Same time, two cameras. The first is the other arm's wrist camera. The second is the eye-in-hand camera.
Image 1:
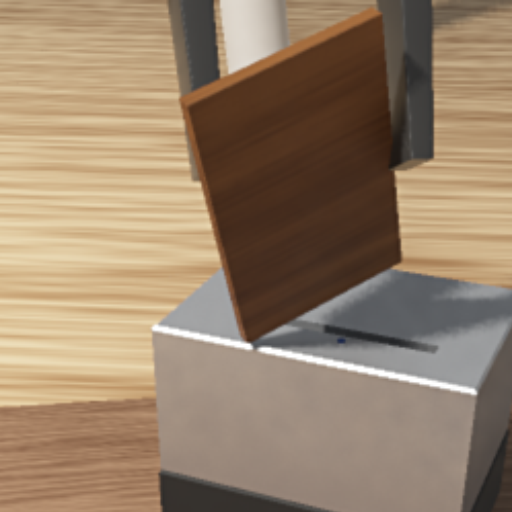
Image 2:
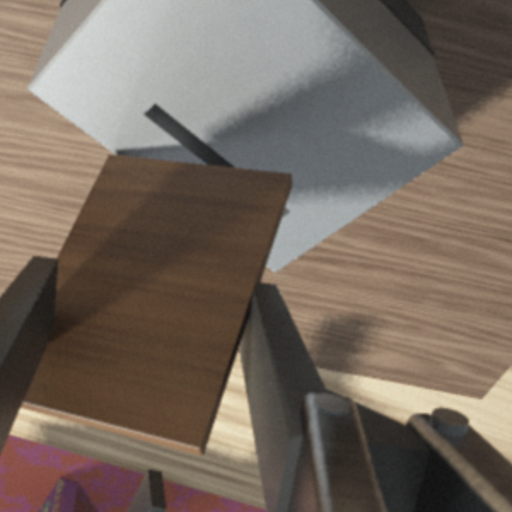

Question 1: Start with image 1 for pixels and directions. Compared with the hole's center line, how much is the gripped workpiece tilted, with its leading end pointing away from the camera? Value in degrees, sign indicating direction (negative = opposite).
18

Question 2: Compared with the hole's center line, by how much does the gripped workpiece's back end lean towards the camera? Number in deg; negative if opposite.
18

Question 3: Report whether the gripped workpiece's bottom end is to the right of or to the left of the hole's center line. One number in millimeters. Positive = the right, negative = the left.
-6.4

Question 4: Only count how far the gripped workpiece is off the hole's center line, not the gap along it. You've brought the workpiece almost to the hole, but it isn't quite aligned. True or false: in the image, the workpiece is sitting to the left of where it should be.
True

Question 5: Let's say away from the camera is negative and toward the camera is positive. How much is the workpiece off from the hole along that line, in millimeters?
-2.1 mm

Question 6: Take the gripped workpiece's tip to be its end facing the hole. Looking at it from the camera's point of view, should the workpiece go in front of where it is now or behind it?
front

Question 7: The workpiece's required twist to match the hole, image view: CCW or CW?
CW

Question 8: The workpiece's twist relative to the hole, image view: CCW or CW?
CCW

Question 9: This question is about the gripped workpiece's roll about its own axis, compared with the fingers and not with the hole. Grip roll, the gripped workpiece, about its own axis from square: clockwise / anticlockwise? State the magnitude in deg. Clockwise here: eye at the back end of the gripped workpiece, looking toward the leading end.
18 degrees anticlockwise

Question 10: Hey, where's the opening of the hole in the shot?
(348, 333)

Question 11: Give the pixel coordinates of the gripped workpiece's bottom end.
(322, 299)

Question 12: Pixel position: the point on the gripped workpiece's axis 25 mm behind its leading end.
(308, 214)

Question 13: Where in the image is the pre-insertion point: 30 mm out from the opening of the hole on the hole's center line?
(354, 210)

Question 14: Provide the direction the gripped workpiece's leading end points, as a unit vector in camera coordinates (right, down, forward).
[0.15, 0.59, 0.79]

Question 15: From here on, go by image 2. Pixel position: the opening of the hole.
(220, 165)

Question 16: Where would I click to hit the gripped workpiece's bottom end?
(197, 168)

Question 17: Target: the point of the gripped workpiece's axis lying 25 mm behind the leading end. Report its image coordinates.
(159, 258)

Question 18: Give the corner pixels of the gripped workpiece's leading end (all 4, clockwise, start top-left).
(109, 153), (291, 173), (293, 183), (113, 163)

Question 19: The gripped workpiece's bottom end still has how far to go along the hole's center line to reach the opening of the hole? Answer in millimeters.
7.5 mm

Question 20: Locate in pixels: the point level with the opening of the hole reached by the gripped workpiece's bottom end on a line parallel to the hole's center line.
(199, 148)

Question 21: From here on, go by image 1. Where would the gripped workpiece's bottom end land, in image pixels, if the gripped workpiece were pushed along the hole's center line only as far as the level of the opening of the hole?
(321, 328)
